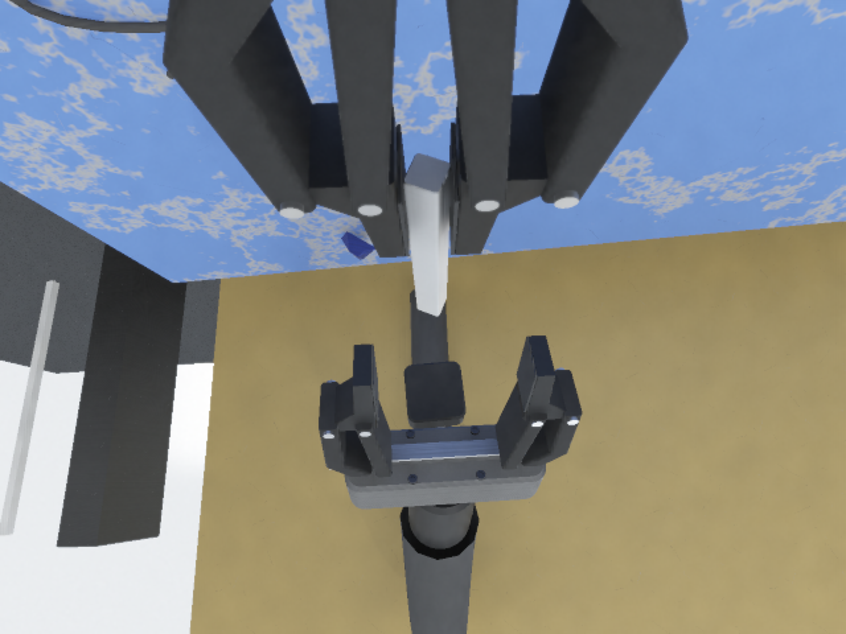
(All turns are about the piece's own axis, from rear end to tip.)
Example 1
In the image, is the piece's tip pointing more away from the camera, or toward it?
away
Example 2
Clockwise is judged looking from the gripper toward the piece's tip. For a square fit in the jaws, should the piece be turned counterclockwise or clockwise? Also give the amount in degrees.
23° counterclockwise
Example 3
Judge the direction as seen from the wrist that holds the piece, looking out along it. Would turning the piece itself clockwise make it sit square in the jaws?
no
